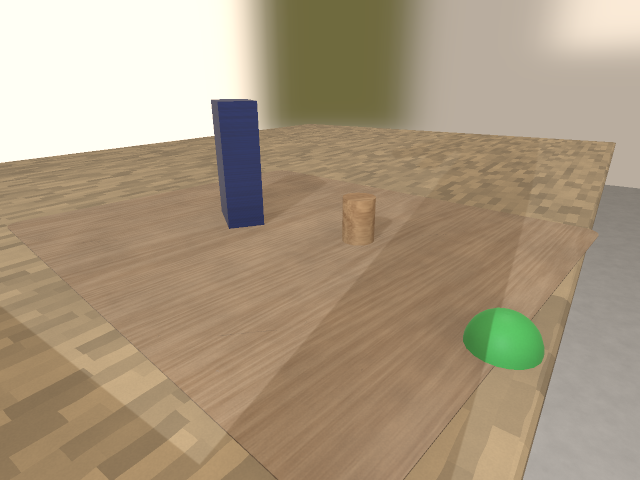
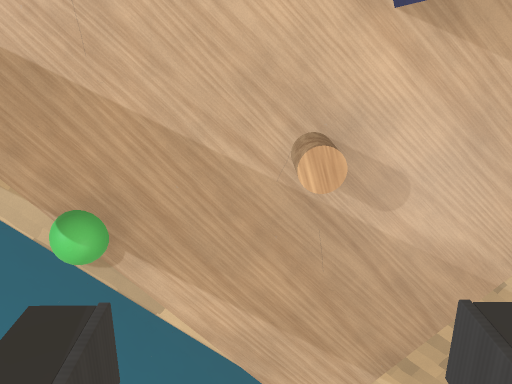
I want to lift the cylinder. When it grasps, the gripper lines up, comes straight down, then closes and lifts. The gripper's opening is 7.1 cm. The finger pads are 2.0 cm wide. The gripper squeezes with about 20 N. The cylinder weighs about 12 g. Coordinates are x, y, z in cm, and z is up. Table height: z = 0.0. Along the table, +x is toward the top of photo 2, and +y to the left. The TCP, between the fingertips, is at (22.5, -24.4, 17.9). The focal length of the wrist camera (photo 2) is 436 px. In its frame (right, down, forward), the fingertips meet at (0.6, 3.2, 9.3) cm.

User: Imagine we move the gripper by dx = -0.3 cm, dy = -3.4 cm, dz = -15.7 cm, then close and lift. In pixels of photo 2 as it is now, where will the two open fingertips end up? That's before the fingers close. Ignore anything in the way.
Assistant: (260, 162) and (388, 161)

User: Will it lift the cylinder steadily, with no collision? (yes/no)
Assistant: yes

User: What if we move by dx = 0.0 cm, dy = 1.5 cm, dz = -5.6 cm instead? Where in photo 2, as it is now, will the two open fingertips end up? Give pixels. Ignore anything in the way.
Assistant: (119, 233) and (332, 231)

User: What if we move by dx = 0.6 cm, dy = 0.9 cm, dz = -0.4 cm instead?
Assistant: (76, 304) and (404, 301)

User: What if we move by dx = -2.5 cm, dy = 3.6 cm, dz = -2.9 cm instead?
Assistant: (29, 349) and (273, 347)

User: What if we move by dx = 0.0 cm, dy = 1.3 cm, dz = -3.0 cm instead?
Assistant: (100, 272) and (357, 270)

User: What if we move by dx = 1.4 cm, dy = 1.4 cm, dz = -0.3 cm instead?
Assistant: (45, 277) and (387, 275)
